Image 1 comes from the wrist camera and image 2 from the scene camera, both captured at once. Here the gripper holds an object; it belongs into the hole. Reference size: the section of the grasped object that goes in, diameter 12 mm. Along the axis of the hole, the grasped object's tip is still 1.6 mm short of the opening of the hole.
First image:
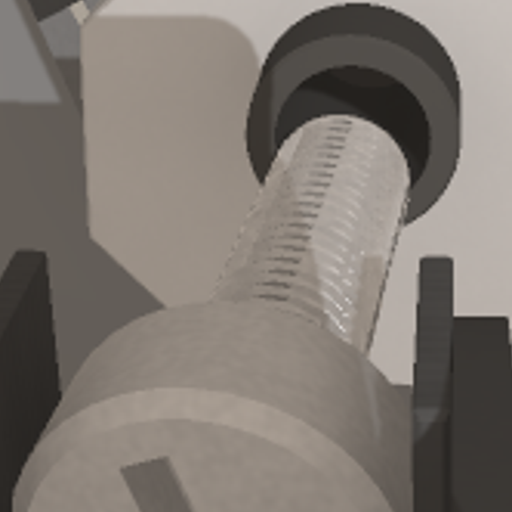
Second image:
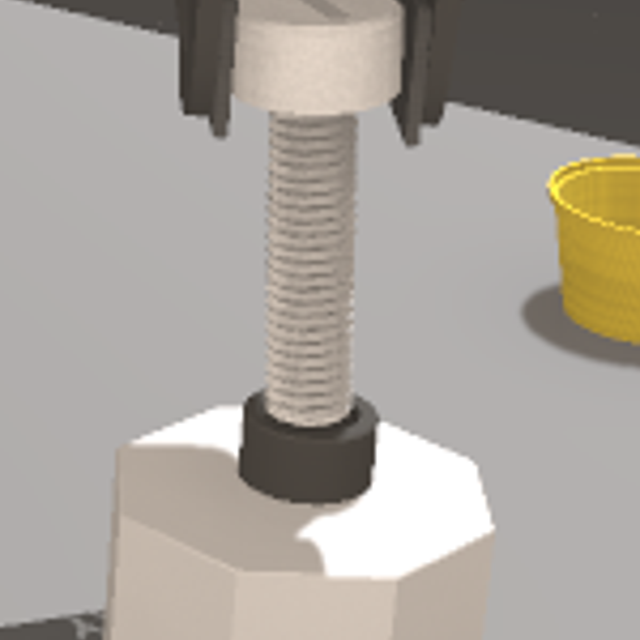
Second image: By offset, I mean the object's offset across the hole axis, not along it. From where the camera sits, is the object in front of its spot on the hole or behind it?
in front
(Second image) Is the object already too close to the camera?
Yes
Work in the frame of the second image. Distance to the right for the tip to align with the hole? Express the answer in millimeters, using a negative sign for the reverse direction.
0.4
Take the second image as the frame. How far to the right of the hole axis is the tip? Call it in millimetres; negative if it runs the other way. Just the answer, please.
-0.4
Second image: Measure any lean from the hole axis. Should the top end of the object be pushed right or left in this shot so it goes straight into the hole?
Right.
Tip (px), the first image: [342, 176]
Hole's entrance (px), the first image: [352, 140]
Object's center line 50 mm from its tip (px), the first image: [228, 500]
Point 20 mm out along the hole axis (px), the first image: [336, 237]
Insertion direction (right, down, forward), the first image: [0.00, -0.26, 0.97]
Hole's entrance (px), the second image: [311, 410]
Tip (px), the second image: [308, 408]
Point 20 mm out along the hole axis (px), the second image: [324, 275]
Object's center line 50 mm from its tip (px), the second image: [313, 58]
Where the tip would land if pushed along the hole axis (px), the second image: [307, 419]
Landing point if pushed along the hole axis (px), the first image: [344, 169]
